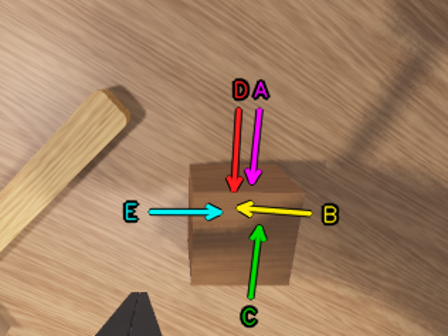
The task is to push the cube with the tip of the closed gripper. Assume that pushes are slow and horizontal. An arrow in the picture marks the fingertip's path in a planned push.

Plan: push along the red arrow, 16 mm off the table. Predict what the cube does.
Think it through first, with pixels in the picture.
The push goes from (238, 109) to (233, 189).
In the picture, it goes mostly down.
The center of mass is at (235, 221). Projected to the push's height, it's at (232, 212).
The push's line passes through the center of mass.
Pushing down, through the center of mass, slides it with almost no turn.
Answer: It slides along with almost no turn.
